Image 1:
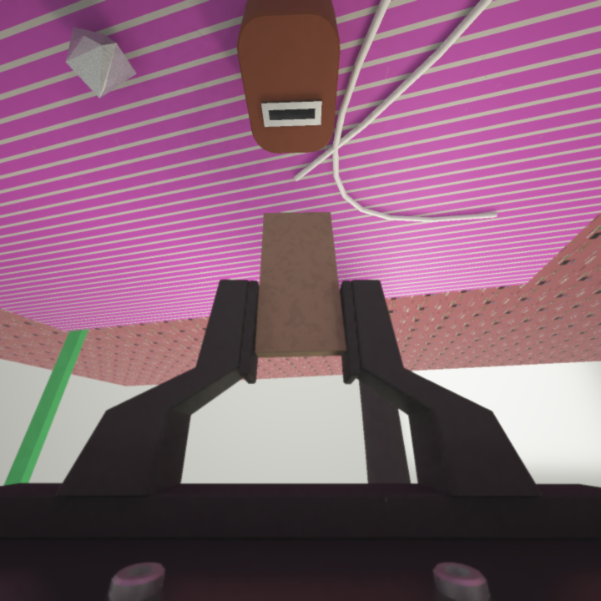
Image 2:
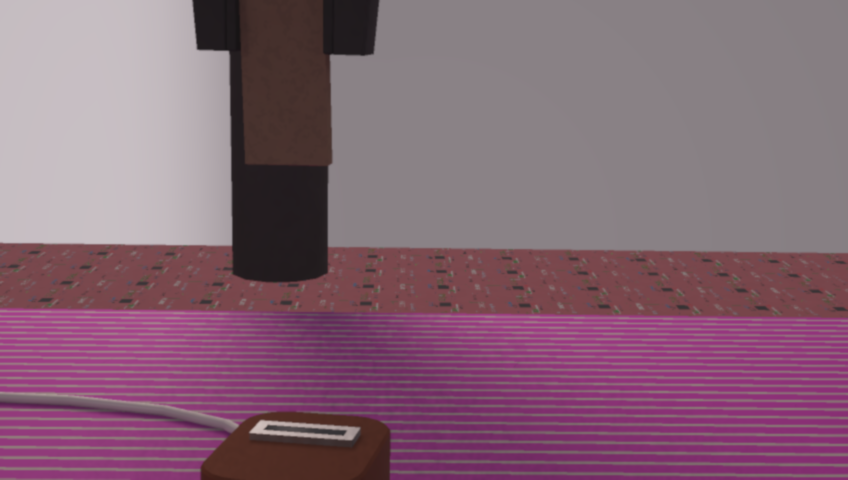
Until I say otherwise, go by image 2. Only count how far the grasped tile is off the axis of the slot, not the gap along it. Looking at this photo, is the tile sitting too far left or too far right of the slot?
It's sitting too far left.
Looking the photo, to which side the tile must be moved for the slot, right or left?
Right
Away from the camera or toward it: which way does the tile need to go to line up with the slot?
away
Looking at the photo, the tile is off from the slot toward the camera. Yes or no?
Yes
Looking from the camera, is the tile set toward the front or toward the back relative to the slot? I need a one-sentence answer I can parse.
It is set toward the front.
